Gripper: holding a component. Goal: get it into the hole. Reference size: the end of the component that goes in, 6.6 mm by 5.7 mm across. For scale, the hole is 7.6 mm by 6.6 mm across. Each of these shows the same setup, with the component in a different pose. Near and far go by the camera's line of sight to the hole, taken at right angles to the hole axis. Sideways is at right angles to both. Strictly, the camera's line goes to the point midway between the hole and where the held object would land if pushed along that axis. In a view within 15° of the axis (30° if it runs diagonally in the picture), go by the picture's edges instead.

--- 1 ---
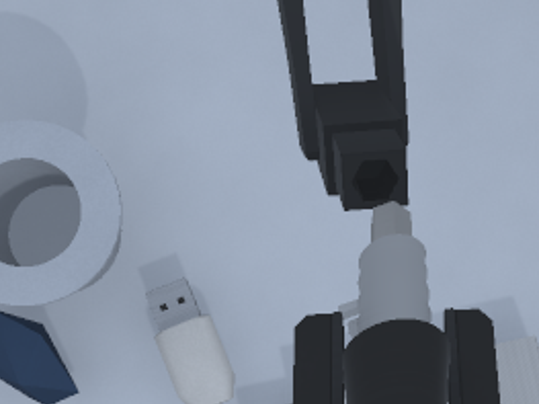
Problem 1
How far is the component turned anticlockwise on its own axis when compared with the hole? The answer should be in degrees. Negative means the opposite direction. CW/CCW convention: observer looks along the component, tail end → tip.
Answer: 21
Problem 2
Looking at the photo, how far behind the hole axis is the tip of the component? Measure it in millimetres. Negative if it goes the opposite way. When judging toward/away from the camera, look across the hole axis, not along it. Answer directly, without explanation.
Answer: 3.6
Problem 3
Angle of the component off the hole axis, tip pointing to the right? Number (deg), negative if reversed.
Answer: 11
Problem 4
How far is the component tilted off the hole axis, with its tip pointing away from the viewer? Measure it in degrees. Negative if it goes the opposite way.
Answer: -5
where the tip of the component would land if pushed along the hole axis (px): [382, 200]
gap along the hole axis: 8.8 mm

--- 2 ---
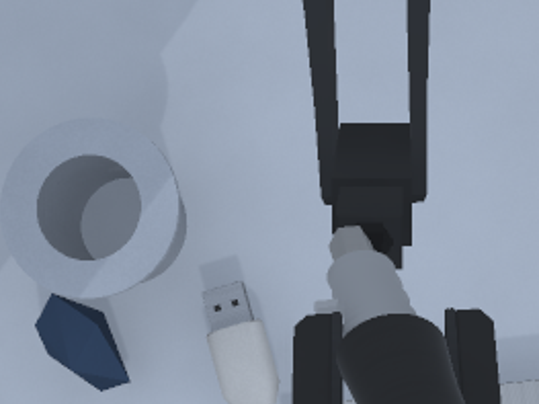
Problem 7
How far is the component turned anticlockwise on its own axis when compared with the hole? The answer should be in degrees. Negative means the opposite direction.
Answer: 1
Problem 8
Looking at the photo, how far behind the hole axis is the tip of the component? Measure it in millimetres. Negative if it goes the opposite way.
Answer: -1.0
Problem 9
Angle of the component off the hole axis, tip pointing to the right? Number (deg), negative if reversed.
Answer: -11
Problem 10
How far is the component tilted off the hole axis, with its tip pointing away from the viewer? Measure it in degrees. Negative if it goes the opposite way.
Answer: 1
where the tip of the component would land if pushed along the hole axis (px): [350, 235]
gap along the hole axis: 3.3 mm

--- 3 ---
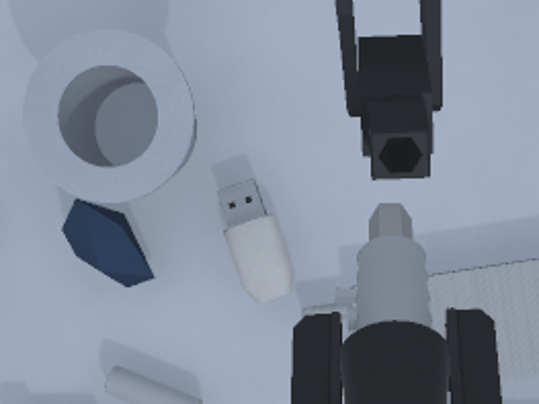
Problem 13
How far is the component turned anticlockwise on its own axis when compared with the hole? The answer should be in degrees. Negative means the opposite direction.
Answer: 0
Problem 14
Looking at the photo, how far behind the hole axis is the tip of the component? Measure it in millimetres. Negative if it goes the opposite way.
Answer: -2.8
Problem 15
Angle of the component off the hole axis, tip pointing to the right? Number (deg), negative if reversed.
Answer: 1
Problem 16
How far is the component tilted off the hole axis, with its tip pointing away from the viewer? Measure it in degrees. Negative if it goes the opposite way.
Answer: 1
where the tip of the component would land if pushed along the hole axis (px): [384, 142]
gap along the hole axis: 27.9 mm

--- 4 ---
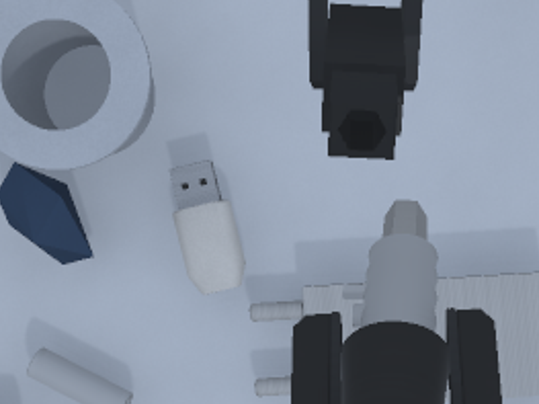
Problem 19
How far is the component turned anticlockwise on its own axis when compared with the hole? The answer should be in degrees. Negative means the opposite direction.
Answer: 3
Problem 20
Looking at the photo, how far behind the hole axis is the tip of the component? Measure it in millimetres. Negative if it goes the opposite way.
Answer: 9.8
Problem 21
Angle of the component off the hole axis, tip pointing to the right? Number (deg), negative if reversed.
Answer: 4
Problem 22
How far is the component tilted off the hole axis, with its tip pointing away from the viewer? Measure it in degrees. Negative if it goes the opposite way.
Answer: -1
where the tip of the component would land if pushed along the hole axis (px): [404, 187]
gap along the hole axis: 10.1 mm

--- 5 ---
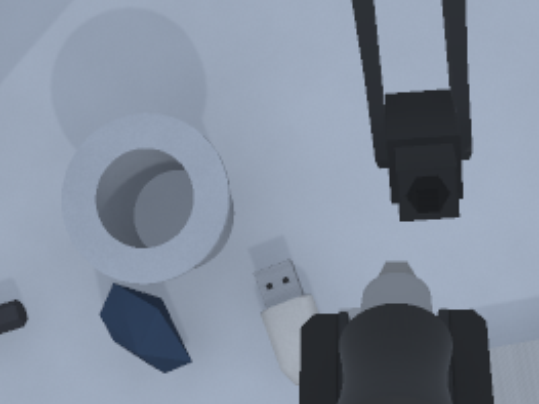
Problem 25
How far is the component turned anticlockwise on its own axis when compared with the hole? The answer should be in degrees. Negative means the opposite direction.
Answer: -3
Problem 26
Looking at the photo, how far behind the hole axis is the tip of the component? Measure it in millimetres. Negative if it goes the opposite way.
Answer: 5.5
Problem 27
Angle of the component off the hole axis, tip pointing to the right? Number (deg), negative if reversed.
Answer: 0
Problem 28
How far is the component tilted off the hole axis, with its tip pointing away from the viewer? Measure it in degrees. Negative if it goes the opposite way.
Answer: 12
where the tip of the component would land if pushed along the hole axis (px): [395, 227]
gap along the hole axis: 21.6 mm

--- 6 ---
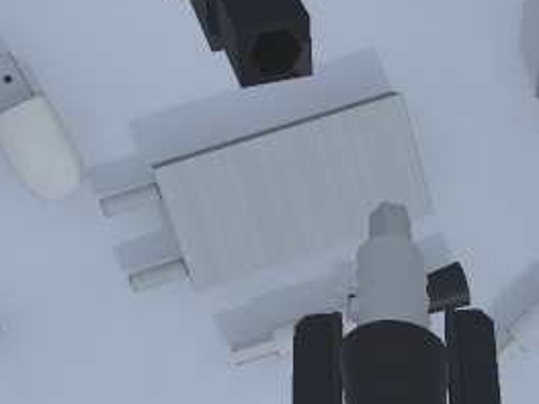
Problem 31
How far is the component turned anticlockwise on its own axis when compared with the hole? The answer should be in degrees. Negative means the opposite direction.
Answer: -15
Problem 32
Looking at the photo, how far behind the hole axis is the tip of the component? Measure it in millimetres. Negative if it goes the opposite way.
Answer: 28.4
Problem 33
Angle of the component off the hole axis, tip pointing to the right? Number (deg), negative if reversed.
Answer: 12
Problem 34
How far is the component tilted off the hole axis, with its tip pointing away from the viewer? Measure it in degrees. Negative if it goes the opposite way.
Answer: 19
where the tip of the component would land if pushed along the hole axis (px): [368, 178]
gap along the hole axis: 10.3 mm

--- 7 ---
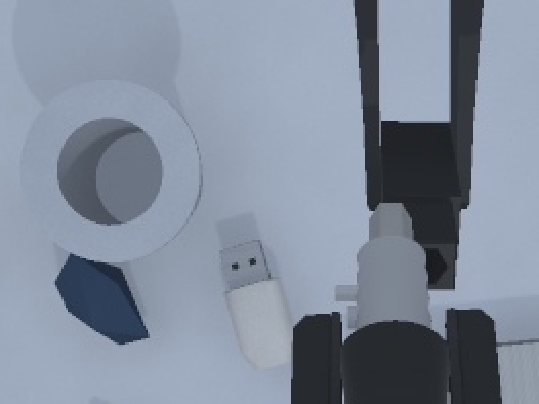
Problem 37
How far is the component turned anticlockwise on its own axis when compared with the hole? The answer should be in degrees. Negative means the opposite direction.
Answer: 0
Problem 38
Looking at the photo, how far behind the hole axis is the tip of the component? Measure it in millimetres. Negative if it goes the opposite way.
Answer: -11.8
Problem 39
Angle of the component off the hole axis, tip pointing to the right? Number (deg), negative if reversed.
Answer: 0
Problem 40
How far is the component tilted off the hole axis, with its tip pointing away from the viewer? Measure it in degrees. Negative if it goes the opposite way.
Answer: 0
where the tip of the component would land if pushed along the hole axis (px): [389, 204]
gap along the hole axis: 4.9 mm

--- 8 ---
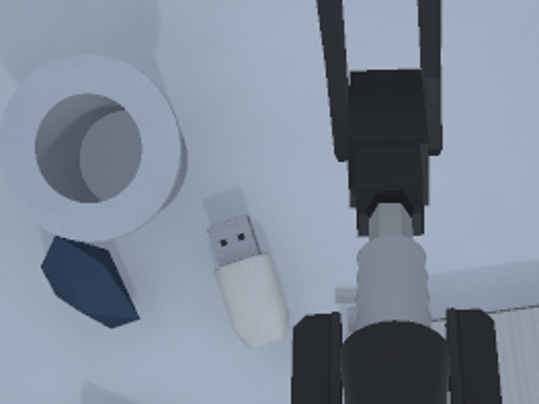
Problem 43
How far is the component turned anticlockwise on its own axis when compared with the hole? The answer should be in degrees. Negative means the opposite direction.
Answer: 0
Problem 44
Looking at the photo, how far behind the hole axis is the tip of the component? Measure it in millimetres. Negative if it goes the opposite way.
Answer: 0.0
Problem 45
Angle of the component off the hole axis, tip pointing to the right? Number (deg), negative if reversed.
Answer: 0
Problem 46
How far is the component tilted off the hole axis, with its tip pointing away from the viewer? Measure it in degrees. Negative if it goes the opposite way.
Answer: 0
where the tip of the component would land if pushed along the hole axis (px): [389, 210]
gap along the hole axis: 2.7 mm
